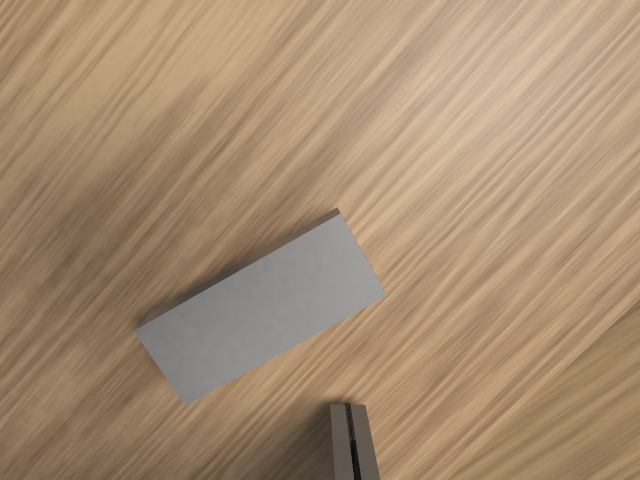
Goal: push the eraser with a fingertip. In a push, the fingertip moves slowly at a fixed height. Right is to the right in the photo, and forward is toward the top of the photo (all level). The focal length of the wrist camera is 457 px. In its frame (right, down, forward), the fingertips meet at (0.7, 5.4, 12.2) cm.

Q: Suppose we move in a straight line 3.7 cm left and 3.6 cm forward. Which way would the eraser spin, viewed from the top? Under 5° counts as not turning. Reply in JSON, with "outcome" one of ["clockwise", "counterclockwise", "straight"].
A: {"outcome": "clockwise"}

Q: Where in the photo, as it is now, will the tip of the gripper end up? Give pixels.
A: (199, 315)

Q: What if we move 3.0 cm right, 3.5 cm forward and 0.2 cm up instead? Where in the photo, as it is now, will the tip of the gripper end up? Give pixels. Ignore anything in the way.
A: (468, 319)

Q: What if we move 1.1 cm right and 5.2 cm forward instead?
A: (391, 251)
